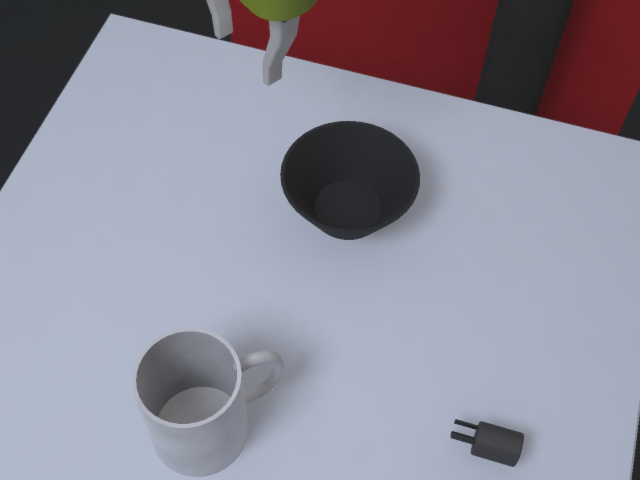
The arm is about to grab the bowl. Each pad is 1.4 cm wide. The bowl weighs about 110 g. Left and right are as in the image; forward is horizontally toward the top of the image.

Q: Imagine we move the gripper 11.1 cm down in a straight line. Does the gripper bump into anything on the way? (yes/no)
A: no
